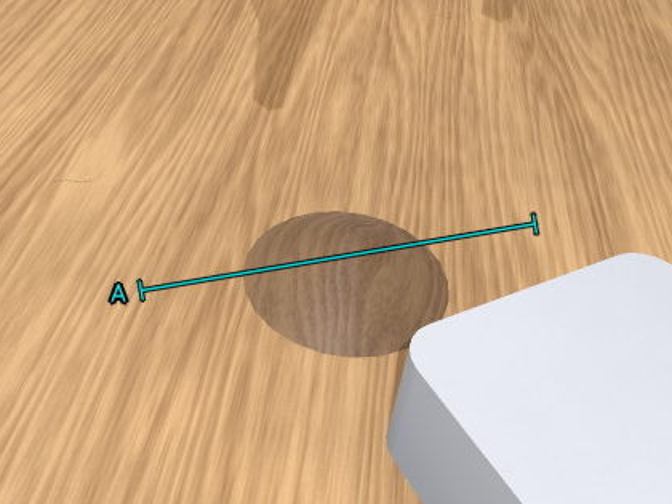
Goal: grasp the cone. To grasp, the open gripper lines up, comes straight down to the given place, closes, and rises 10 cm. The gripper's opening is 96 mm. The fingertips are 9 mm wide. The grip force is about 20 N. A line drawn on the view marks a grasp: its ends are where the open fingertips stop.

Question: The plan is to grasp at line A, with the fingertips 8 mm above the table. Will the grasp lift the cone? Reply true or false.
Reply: false
